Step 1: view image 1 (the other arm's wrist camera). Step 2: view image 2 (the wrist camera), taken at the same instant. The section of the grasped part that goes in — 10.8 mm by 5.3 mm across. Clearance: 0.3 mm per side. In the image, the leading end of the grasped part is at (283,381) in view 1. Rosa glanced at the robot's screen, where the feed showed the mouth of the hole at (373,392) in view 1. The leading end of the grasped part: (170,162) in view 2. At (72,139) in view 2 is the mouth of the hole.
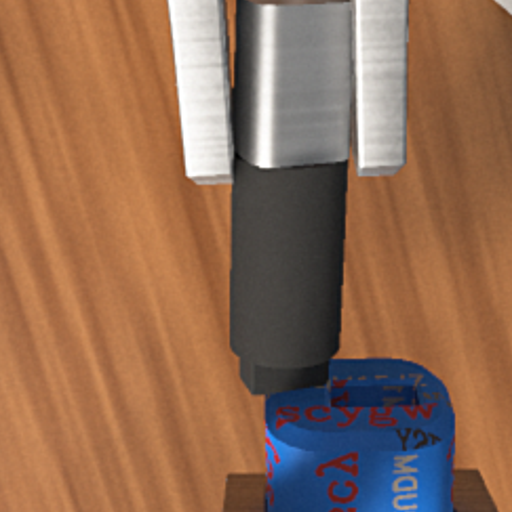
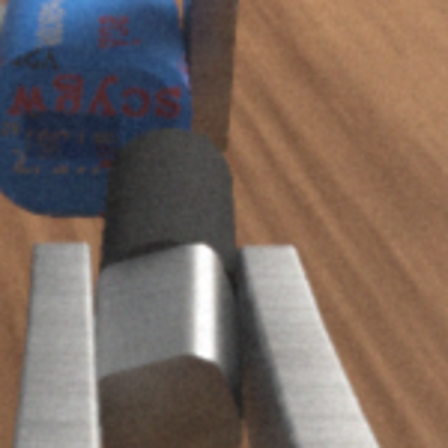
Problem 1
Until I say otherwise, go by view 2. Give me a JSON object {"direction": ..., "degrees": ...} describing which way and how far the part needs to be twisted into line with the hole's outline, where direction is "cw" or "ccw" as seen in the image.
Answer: {"direction": "cw", "degrees": 19}
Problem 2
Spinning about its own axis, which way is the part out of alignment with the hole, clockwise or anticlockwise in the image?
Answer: It's out anticlockwise.
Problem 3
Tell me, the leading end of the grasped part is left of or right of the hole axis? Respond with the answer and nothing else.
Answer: Right
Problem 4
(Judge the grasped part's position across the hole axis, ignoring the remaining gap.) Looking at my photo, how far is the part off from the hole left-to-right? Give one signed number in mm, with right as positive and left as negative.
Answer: +11.4 mm
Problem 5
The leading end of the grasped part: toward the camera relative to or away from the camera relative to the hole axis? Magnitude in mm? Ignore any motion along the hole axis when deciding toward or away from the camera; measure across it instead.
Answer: Away, 3.0 mm
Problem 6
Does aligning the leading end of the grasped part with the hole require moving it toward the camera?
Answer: Yes
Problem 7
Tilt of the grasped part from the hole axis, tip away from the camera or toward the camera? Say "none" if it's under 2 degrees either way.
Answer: none
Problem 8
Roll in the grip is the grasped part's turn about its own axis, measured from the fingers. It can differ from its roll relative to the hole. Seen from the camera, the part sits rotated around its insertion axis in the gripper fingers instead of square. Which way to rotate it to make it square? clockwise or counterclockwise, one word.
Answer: clockwise
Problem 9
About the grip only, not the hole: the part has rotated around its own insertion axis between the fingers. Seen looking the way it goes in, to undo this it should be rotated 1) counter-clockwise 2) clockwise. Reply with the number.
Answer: 2
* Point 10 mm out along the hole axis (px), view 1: (374,323)
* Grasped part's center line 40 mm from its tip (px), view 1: (292,87)
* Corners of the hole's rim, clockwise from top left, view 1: (328,382), (414,380), (420,403), (331,405)
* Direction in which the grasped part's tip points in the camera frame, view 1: [-0.01, 0.95, 0.31]
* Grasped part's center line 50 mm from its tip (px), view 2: (165,410)
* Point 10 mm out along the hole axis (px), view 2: (70,175)
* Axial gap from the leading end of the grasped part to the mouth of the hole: 0.4 mm
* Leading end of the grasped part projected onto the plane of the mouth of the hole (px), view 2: (169,161)
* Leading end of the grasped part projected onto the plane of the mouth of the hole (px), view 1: (283,384)
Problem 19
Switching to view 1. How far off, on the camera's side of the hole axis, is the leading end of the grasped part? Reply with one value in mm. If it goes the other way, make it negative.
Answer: -1.9
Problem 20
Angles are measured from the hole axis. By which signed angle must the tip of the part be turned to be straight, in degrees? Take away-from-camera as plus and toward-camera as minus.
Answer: +2°
